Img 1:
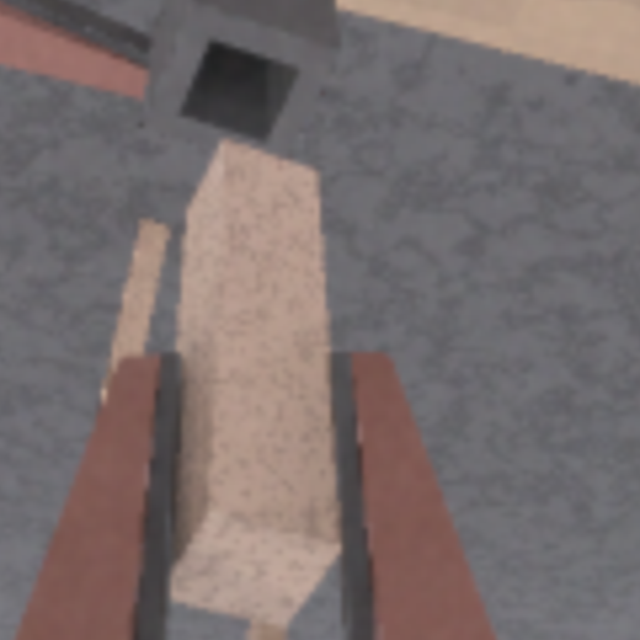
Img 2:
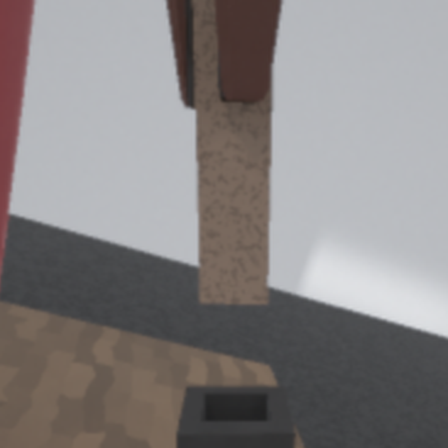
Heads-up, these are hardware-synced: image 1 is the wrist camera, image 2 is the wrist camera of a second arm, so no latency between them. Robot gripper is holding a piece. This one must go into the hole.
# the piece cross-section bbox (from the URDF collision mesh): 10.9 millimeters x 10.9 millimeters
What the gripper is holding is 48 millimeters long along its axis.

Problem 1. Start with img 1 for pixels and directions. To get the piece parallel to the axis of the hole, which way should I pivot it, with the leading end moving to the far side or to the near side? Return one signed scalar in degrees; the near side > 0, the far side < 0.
0
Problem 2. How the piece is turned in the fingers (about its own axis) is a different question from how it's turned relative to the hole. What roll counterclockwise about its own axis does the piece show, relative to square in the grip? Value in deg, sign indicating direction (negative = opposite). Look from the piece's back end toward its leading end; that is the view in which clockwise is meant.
-23
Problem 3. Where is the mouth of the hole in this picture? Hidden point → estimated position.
(239, 92)
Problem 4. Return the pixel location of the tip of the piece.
(251, 192)
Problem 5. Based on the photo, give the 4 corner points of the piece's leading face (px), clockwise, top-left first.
(224, 139), (316, 171), (276, 242), (186, 213)
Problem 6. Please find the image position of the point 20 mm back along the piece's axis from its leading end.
(250, 317)
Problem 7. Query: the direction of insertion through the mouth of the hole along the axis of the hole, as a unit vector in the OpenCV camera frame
[-0.04, -0.54, 0.84]
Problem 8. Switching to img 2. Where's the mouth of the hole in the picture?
(236, 406)
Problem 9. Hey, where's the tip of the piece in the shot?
(235, 295)
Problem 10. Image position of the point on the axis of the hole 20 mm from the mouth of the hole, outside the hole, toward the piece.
(236, 298)
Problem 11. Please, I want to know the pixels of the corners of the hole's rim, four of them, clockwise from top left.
(204, 393), (267, 393), (271, 421), (201, 421)
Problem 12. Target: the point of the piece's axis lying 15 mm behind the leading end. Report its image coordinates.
(235, 203)
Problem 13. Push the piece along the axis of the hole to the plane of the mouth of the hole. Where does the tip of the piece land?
(235, 402)
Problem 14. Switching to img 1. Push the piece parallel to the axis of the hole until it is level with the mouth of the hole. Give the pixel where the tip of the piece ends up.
(251, 95)
